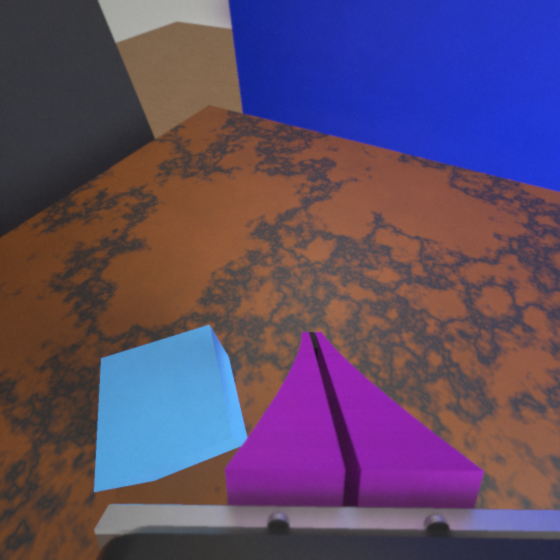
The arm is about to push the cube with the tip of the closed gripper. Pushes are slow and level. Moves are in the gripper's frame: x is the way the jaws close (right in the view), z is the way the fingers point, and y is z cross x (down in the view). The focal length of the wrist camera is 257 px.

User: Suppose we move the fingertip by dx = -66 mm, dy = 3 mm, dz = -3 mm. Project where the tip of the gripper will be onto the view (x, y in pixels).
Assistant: (199, 347)

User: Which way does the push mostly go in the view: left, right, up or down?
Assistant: left

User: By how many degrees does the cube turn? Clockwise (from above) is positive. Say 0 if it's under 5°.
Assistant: -8

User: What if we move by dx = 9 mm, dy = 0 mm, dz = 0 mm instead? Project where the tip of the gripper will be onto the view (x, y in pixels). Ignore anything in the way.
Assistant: (326, 340)

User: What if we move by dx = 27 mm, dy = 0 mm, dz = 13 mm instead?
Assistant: (351, 330)

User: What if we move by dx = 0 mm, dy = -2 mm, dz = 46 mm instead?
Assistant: (305, 308)

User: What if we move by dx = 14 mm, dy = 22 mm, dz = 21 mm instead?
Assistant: (327, 354)
